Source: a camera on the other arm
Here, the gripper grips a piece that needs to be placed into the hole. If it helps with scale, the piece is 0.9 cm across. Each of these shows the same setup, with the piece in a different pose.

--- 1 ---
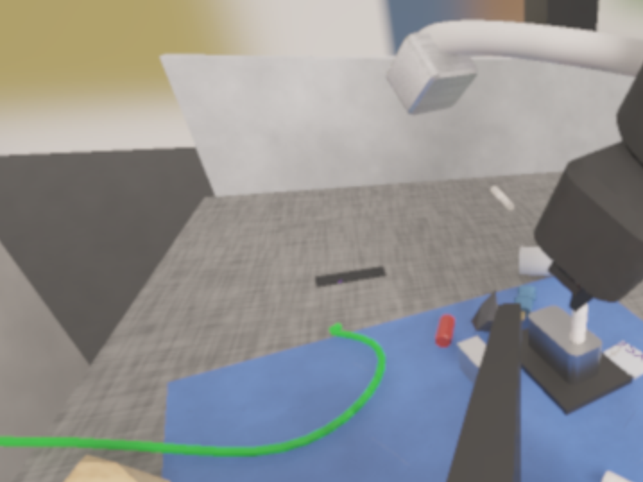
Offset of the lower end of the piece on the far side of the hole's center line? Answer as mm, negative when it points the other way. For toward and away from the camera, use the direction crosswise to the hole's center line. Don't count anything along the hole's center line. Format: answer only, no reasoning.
0

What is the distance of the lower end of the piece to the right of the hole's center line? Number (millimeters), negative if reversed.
0

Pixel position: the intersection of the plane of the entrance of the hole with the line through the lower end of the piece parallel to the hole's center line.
[577, 339]

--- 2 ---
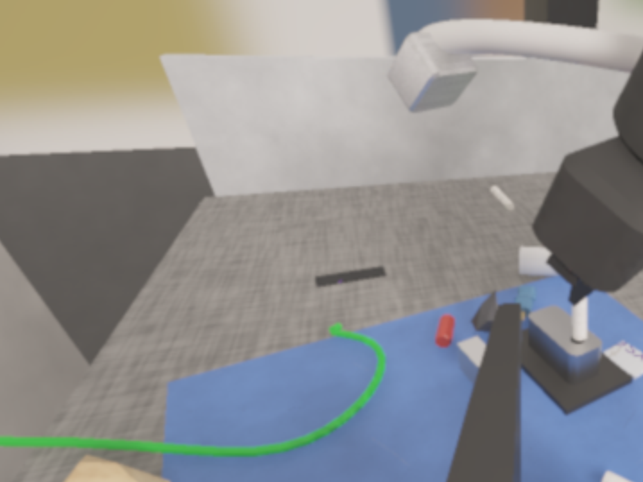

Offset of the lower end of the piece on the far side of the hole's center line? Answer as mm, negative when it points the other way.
+2

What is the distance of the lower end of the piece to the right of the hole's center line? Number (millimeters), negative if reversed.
+1

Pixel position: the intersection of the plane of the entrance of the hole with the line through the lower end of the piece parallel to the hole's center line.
[579, 338]

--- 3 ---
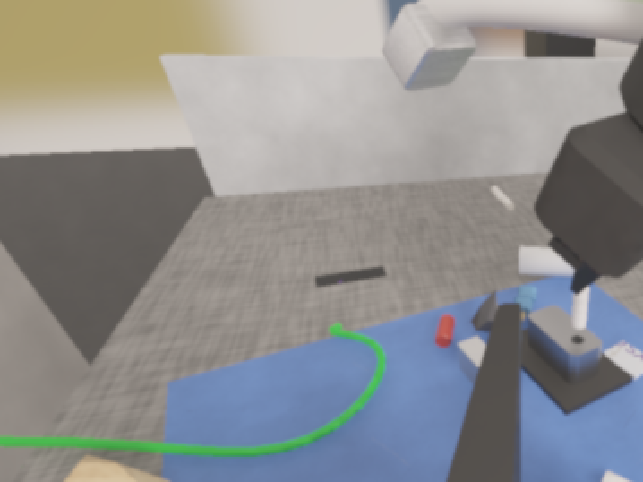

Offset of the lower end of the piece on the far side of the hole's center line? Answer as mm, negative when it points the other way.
0

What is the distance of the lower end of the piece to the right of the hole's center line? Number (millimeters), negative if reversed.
0

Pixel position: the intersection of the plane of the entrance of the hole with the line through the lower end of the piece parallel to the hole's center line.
[577, 339]
